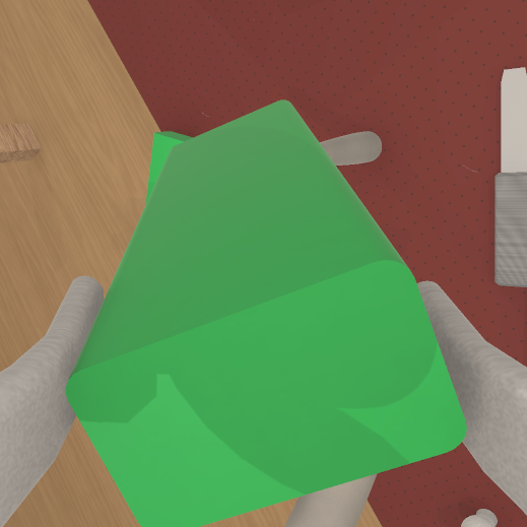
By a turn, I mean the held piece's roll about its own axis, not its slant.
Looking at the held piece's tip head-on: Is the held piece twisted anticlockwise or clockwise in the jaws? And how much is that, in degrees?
24° clockwise

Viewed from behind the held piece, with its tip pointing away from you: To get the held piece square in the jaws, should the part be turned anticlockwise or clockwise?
clockwise

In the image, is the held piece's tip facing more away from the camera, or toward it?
away

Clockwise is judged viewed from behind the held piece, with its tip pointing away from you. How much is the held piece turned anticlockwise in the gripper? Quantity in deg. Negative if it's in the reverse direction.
24
